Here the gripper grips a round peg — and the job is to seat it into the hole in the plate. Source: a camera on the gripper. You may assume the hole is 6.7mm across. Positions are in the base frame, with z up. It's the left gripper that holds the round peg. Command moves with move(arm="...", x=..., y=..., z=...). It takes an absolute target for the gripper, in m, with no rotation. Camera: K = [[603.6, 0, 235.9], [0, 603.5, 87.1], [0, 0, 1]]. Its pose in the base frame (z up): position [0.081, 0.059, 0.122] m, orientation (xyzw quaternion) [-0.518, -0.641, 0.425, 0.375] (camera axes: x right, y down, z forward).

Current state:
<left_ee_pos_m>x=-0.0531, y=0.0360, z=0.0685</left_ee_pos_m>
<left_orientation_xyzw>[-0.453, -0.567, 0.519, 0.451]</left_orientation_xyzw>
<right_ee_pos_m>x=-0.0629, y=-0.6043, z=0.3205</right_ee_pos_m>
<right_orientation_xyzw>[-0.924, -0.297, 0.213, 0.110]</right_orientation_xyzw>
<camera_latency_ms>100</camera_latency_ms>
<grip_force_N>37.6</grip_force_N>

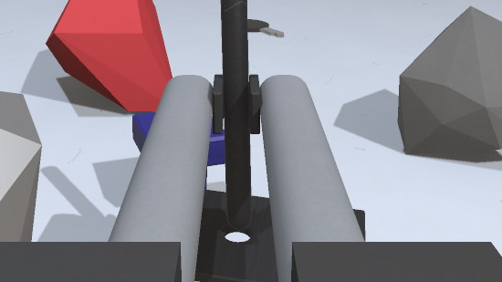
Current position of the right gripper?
x=-0.0629, y=-0.6043, z=0.3205
